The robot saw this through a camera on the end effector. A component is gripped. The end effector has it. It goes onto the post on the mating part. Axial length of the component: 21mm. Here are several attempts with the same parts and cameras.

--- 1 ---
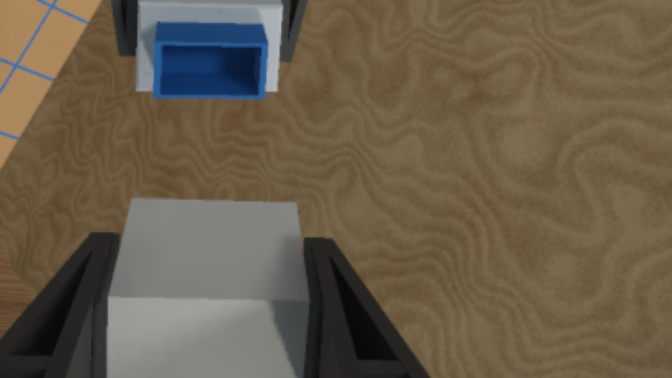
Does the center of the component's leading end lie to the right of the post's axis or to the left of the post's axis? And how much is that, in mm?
Left, 1 mm
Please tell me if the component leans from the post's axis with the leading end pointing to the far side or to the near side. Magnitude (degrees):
0°
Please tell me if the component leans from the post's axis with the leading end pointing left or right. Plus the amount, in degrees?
Right, 4°
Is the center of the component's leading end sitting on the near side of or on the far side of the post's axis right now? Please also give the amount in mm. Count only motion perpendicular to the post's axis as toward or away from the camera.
Far side, 14 mm
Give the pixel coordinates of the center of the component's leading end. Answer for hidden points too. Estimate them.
[212, 241]
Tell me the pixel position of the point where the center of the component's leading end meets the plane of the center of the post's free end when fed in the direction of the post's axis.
[207, 137]

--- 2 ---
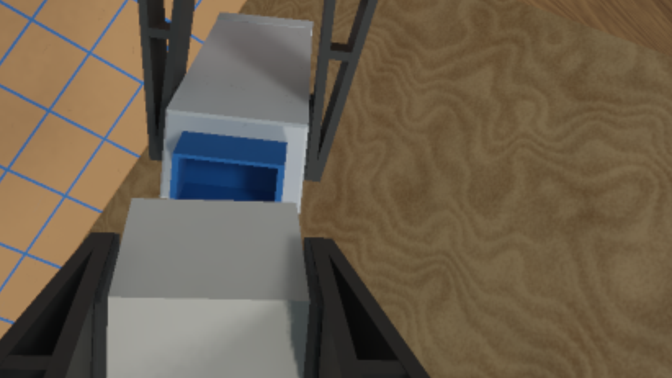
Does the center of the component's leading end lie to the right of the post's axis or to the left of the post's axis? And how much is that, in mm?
0 mm
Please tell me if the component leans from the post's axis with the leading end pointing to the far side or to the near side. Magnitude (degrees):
Near side, 4°
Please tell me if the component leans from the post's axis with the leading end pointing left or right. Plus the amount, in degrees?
Left, 7°
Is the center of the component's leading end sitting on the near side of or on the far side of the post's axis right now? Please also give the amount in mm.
Near side, 5 mm
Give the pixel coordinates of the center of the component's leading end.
[212, 241]
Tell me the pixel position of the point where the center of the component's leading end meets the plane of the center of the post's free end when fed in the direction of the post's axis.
[233, 163]

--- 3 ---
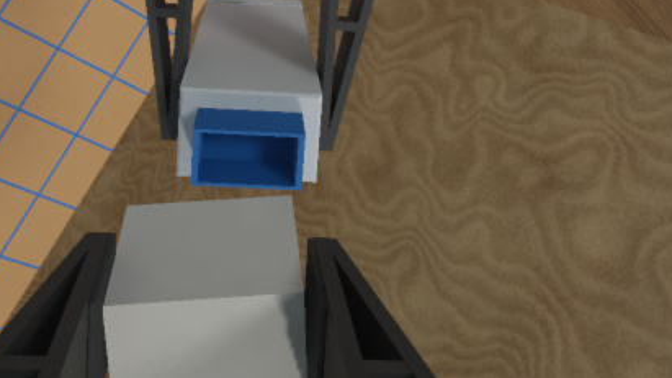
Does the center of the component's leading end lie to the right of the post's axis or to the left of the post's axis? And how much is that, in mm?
Left, 5 mm
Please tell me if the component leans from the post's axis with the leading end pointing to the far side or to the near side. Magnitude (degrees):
Near side, 5°
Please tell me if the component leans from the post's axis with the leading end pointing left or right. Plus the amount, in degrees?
Left, 2°
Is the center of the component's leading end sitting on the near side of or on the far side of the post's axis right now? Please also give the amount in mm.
0 mm
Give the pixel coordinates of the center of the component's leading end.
[212, 241]
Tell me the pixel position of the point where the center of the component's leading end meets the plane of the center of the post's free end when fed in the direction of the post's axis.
[222, 158]
